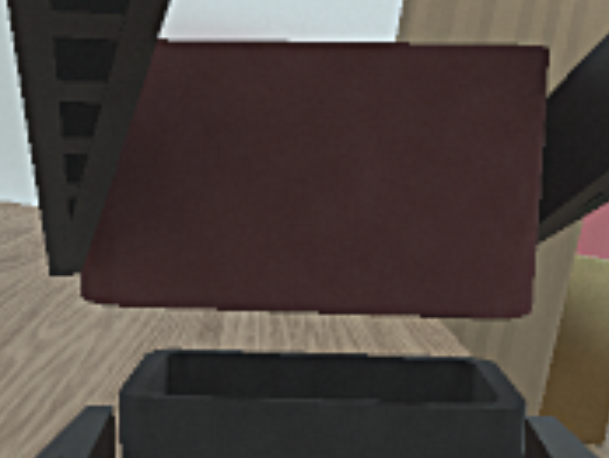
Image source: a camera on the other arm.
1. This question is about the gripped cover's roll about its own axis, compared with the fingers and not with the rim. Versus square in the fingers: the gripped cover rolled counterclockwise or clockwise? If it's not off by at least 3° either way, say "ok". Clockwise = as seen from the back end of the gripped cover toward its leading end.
clockwise

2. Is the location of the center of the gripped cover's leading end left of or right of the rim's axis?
left

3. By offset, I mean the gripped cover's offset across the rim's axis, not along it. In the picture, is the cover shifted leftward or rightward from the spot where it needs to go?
It's shifted leftward.

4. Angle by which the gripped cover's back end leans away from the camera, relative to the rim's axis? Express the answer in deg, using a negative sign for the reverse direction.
-1

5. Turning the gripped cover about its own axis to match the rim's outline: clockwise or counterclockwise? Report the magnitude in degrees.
0°

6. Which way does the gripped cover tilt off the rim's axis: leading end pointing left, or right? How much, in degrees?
0°
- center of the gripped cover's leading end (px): (304,289)
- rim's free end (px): (319,375)
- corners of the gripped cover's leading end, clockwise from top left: (68,305), (123,264), (493,275), (543,322)
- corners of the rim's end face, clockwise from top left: (150,347), (491,357), (533,409), (113,396)
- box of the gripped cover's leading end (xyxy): [68, 264, 543, 322]
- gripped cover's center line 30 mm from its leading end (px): (309,82)
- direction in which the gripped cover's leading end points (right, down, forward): [-0.02, 0.99, 0.15]
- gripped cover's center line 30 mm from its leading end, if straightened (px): (308,83)
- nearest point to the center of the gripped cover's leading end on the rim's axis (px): (321,289)
